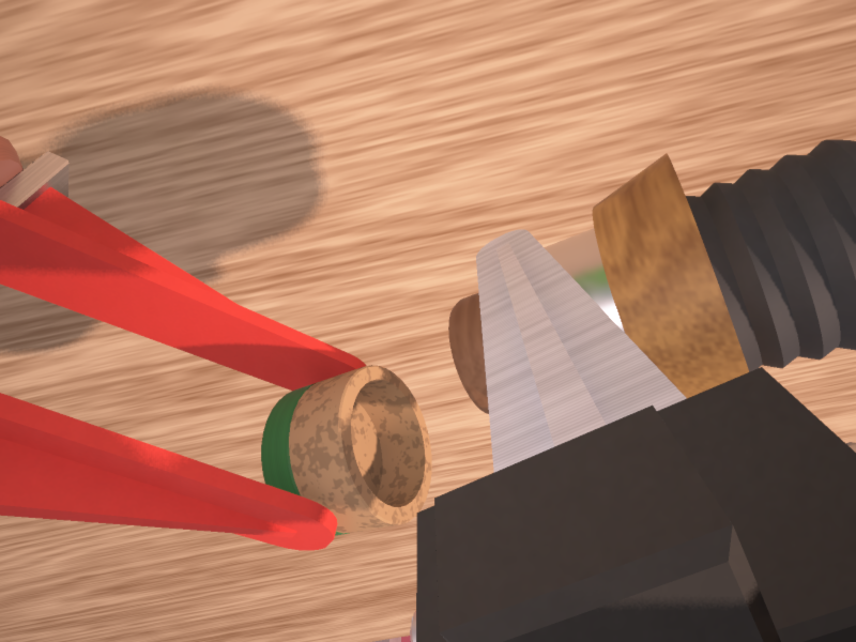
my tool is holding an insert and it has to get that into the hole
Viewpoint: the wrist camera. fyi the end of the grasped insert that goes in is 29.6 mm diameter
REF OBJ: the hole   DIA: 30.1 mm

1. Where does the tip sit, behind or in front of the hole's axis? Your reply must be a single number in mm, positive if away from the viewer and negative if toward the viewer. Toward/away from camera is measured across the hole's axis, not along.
12.7
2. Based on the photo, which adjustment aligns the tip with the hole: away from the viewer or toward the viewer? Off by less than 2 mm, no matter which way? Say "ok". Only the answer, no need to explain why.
toward
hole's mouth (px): [391, 441]
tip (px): [477, 357]
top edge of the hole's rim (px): [375, 379]
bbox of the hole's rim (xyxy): [350, 379, 425, 507]
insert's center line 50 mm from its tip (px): [695, 290]
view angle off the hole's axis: 57°
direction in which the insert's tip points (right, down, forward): [-0.85, 0.30, 0.44]
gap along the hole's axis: 22.0 mm
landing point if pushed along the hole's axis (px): [403, 380]
